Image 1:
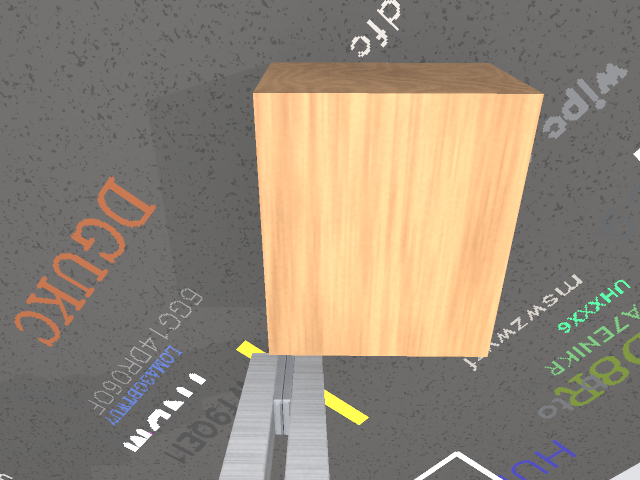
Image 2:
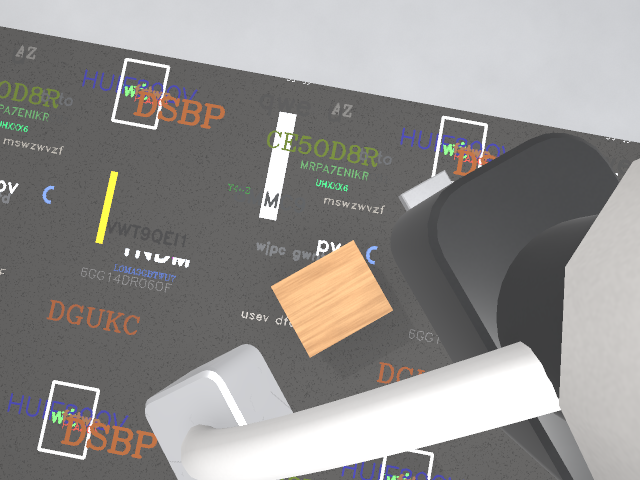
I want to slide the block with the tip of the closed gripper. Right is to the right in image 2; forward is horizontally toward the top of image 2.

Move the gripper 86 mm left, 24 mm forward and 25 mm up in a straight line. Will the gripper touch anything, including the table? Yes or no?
Yes
